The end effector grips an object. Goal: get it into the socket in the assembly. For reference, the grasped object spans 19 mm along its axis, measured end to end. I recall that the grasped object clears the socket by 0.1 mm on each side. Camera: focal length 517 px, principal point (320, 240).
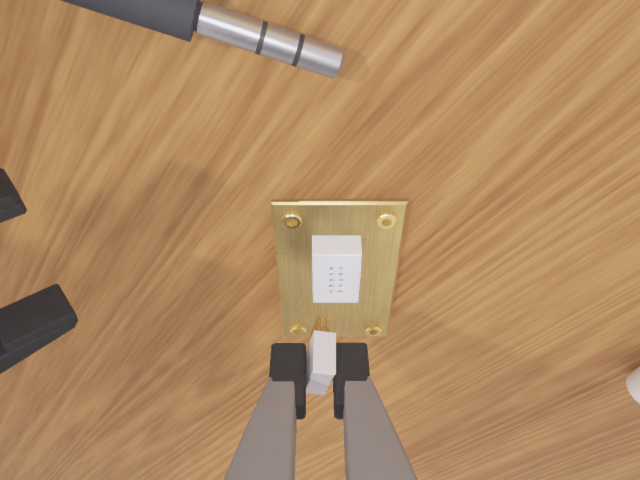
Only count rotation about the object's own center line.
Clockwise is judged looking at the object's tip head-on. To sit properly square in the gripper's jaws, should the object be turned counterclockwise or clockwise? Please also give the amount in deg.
Clockwise, 12 degrees
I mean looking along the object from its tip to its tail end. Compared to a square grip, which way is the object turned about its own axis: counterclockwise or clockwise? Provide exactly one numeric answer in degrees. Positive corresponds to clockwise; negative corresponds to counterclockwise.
-12
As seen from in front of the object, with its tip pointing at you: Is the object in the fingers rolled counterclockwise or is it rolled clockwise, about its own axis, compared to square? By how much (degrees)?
Counterclockwise, 12 degrees
